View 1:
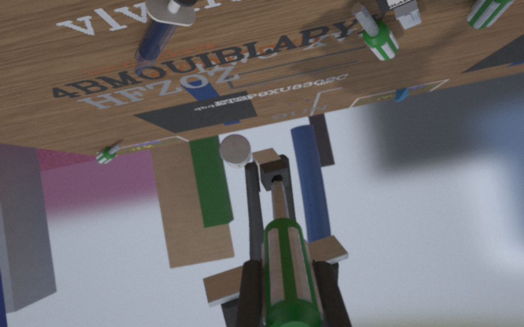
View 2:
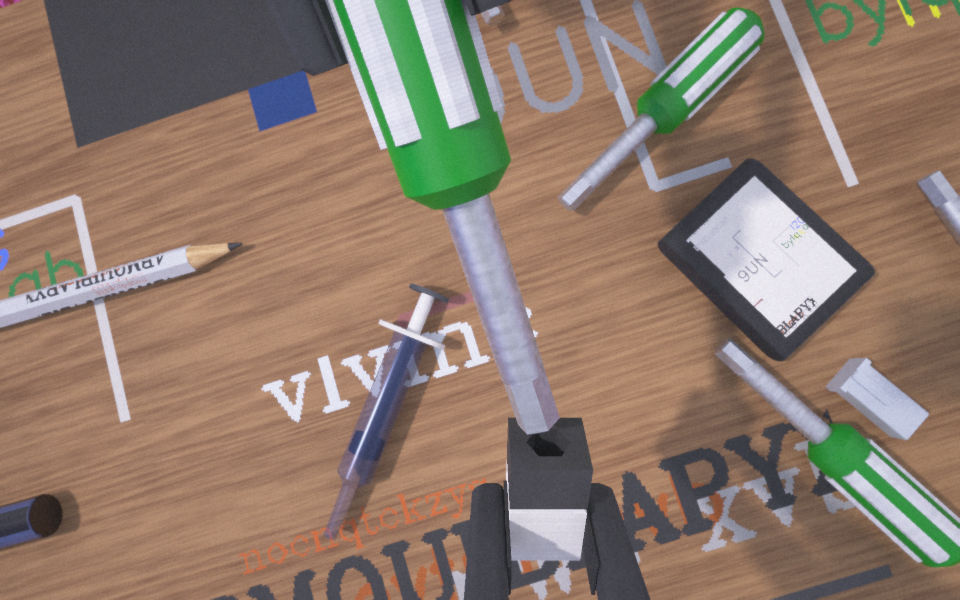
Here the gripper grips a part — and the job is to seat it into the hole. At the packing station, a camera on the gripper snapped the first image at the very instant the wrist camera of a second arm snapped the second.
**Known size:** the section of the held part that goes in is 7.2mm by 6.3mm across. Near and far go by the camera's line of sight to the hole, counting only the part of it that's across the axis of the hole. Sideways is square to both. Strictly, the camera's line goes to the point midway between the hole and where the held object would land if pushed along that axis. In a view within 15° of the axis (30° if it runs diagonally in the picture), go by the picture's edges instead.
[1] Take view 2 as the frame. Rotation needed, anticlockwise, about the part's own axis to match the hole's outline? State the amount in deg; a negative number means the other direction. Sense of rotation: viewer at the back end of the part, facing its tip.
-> 8

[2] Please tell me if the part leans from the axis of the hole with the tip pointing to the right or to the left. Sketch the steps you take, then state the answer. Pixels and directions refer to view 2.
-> Tip at (539, 423)
50 mm back along its center line: (441, 129)
If it were straight, that would be at (561, 121)
The difference has a component of 125.0 px to the left
At about 7.57 px/mm, that's 125.0 / 7.57 = 16.5 mm
Its back end leans asin(16.5 / 50) = 19° that way, so its tip points to the right
So: right

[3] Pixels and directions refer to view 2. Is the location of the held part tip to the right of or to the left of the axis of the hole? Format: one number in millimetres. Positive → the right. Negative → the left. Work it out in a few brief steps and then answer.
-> Tip at (539, 423), hole at (548, 442)
Gap along the axis ≈ 4.7 mm
Pushed straight in, it lands at (538, 443)
Its miss has a component of 10.2 px to the left
Scale that way ≈ 5.82 px/mm
Offset = 10.2 / 5.82 = 1.8 mm
So: -1.8

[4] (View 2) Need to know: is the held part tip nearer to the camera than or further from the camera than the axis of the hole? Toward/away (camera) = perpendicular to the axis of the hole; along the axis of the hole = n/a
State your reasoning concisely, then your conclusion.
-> View 2: tip at (539, 423), hole at (548, 442)
View 1: tip at (277, 185), hole at (277, 179)
Let g be the gap along the axis, d the offset away from view 2's camera, and s the offset to the right in view 2
s ≈ -1.8 mm
In view 2 it looks 2.9 mm out along the axis: 0.71 g + 0.7 d + 0.01 s = 2.9
In view 1 it looks 2.8 mm out along the axis: 0.65 g - 0.63 d + 0.42 s = 2.8
Solving: g = 4.8 mm, d = -0.7 mm
So: nearer

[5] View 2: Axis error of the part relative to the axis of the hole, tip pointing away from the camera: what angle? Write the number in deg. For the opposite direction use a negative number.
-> -8

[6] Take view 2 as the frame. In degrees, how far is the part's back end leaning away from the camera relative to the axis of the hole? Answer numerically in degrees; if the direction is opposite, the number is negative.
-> 8
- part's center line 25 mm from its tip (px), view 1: (280, 210)
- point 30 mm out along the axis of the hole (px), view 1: (300, 213)
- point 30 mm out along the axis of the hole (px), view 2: (561, 293)
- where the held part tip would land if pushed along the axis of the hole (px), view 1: (274, 181)
